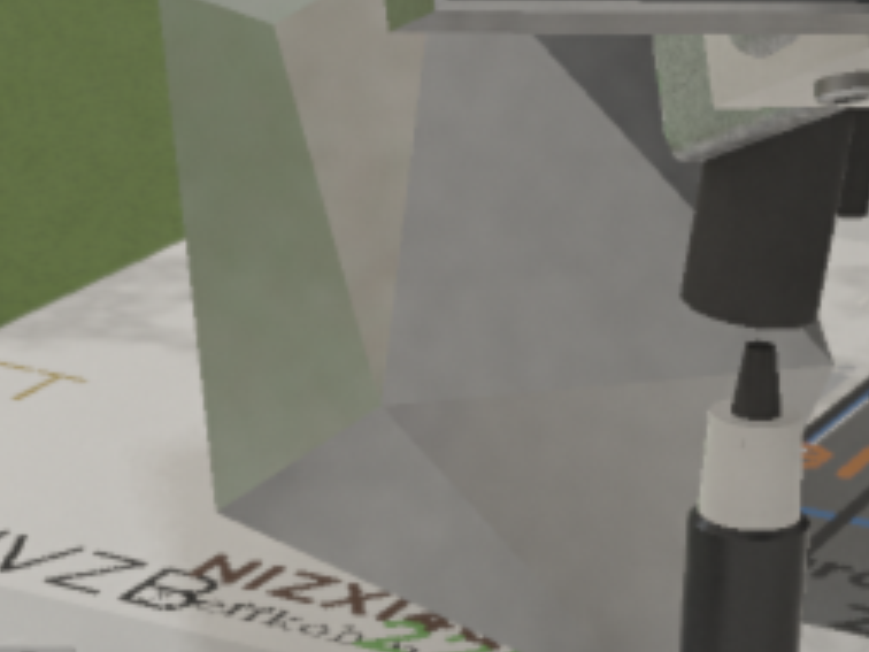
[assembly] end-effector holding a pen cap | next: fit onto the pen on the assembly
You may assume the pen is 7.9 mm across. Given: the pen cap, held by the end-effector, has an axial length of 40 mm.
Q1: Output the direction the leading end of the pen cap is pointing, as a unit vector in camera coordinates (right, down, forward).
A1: [-0.12, 0.94, 0.32]
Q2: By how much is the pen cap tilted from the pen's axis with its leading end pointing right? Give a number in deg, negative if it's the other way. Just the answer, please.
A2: -6
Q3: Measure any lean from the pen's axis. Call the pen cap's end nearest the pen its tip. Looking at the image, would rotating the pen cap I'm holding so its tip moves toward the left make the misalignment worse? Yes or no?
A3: Yes
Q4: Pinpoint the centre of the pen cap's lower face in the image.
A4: (748, 308)
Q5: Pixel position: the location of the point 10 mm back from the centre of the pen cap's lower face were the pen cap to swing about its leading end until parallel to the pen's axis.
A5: (756, 182)
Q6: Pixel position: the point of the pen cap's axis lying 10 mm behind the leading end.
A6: (770, 183)
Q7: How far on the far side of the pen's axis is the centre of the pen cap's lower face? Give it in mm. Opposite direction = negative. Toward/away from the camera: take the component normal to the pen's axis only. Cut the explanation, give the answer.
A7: -0.9
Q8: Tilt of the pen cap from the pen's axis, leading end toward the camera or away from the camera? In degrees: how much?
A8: toward, 1°
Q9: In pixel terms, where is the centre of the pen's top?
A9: (760, 345)
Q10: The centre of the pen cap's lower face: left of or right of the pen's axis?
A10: left
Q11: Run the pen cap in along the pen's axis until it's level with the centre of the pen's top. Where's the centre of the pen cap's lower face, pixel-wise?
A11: (745, 348)
